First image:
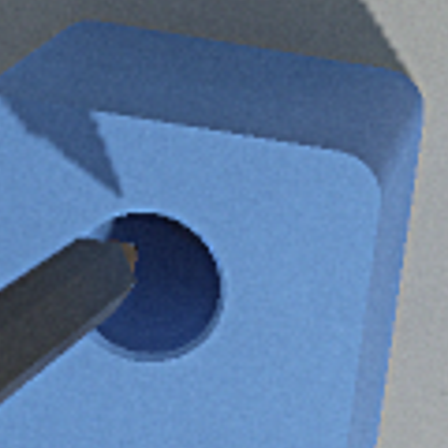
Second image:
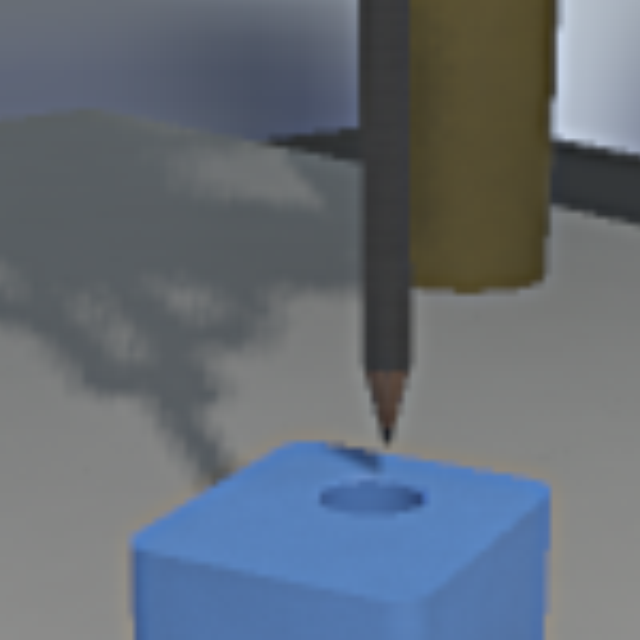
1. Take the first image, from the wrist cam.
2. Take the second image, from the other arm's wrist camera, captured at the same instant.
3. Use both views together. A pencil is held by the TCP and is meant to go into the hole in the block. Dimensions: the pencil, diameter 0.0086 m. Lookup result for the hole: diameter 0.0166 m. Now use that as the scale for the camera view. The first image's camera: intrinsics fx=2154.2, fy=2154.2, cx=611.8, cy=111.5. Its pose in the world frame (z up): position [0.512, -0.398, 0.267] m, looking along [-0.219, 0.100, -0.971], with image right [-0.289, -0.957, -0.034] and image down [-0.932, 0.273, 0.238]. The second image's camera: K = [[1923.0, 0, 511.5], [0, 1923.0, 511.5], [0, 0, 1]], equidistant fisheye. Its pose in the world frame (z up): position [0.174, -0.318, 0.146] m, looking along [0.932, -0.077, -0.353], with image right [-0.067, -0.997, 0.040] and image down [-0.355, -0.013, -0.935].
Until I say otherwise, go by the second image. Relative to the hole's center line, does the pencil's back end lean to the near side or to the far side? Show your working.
If it were straight, the pencil would be seen about 71° from end-on
It's seen about 76° from end-on
Its back end leans 76 - 71 = 5° to the far side, so its leading end points to the near side
Final answer: far side
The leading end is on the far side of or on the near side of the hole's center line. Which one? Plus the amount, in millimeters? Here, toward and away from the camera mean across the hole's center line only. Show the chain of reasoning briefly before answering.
The second image: leading end at (387, 445), hole at (371, 494)
The first image: leading end at (133, 247), hole at (144, 285)
Let g be the gap along the axis, d the offset away from the second image's camera, and s the offset to the right in the second image
s ≈ 2.4 mm
In the second image it looks 7.8 mm out along the axis: 0.94 g + 0.35 d = 7.8
In the first image it looks -3.5 mm across the axis (right is positive): -0.81 d + 0.58 s = -3.5
Solving: g = 6.0 mm, d = 6.0 mm
Final answer: far side, 6.0 mm
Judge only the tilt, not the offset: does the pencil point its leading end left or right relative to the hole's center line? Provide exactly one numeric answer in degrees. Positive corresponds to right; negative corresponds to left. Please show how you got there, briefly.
Leading end at (387, 445)
50 mm back along its center line: (385, 130)
If it were straight, that would be at (394, 133)
The difference has a component of 9.3 px left
At about 6.56 px/mm, that's 9.3 / 6.56 = 1.4 mm
Its back end leans asin(1.4 / 50) = 2° that way, so its leading end points right
Final answer: 2
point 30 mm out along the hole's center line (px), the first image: (69, 382)
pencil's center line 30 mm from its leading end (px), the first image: (36, 319)
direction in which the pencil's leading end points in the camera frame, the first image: [0.09, -0.16, 0.98]
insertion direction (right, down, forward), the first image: [0.03, -0.24, 0.97]
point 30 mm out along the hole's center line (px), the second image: (374, 309)
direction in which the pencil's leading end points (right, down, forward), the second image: [-0.01, 0.96, 0.27]
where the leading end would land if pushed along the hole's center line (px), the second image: (386, 482)
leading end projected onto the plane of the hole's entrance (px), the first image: (147, 230)
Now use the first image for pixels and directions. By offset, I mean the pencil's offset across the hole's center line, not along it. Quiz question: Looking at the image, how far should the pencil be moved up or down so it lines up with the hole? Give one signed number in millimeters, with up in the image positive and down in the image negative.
-6.4 mm
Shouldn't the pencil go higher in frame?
No
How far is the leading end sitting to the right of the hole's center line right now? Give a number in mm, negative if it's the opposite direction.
0.6
